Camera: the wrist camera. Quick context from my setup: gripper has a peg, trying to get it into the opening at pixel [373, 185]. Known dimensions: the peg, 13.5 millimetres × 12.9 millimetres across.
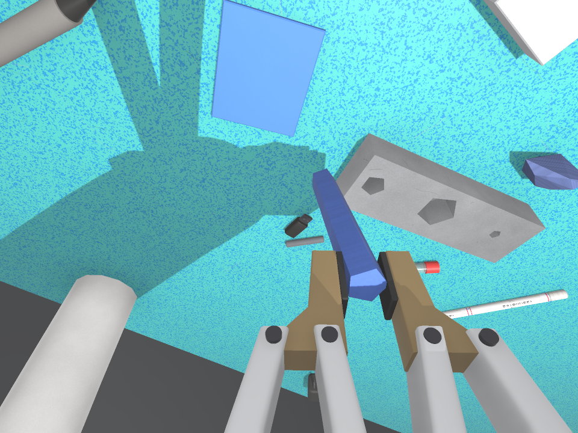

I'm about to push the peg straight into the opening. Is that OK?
Not yet. Swing the peg's back end 10° left and 14° farther from the camera, pivoting on its tip. Twist it 24° clockwise, as seen from its back end. Move the peg 29.0 mm right and 18.9 mm farther from the camera. Then push it straight in.
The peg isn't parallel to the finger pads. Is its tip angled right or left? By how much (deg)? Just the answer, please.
5° left
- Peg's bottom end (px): x=322, y=179
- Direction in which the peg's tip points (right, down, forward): [-0.06, -0.47, 0.88]
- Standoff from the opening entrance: 10.3 mm
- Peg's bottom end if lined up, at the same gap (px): x=376, y=196
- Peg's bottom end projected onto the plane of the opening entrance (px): x=322, y=169
